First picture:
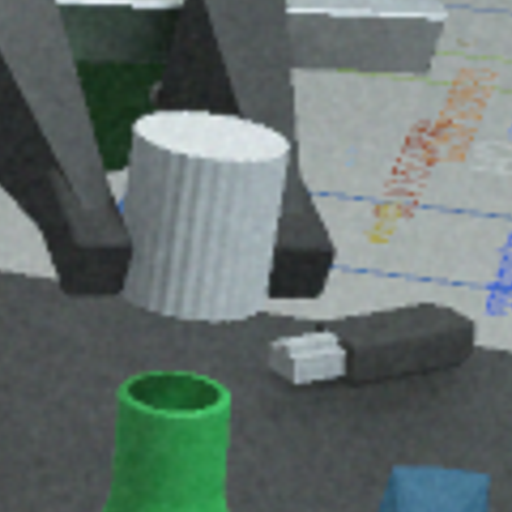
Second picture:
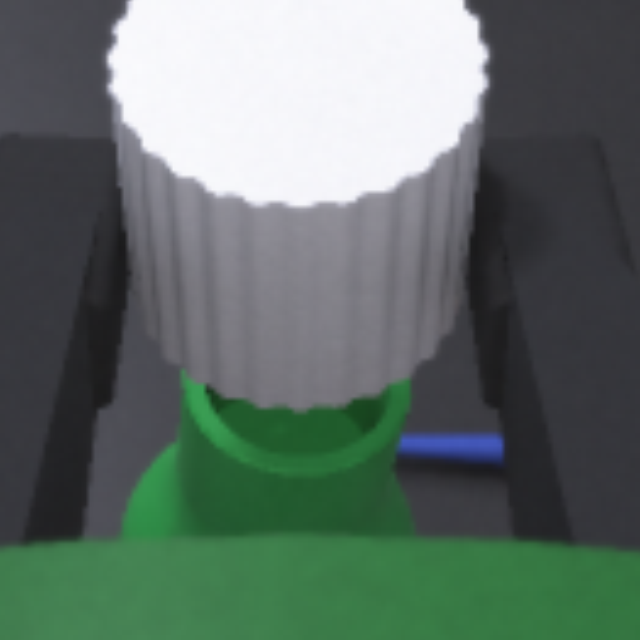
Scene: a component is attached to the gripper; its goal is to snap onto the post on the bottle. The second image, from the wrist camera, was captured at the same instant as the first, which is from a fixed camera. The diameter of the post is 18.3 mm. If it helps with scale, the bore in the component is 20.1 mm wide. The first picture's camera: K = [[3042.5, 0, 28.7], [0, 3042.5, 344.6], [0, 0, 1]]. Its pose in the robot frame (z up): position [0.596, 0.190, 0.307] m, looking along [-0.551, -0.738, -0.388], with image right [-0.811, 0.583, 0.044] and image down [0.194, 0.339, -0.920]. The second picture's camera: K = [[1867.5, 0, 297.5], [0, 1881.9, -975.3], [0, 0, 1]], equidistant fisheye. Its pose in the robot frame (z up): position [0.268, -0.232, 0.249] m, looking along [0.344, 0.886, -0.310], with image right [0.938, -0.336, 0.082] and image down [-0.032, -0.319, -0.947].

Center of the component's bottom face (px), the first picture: (188, 293)
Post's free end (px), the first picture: (174, 392)
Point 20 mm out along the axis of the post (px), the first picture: (182, 277)
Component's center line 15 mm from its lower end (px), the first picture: (201, 204)
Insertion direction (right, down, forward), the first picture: [-0.04, 0.92, 0.39]
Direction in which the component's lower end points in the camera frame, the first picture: [-0.12, 0.93, 0.36]
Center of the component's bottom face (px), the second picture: (298, 274)
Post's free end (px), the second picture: (298, 379)
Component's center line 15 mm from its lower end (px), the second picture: (298, 160)
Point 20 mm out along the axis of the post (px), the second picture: (320, 248)
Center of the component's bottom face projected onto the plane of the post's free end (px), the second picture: (280, 384)
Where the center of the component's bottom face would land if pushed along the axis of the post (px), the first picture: (181, 390)

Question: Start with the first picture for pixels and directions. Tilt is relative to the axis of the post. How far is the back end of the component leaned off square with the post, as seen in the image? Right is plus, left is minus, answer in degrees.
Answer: 4.2°

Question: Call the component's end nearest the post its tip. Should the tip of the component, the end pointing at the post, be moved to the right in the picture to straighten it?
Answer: Yes

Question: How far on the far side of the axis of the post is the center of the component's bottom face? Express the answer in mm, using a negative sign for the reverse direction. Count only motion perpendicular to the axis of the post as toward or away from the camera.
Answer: 1

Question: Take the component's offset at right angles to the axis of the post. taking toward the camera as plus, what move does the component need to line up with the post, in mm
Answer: +1 mm

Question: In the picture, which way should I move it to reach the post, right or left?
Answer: left

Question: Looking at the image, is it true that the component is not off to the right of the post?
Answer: No

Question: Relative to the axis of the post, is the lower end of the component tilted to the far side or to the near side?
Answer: Near side

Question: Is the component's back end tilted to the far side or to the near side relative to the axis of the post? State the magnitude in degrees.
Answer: 2.1 degrees to the far side
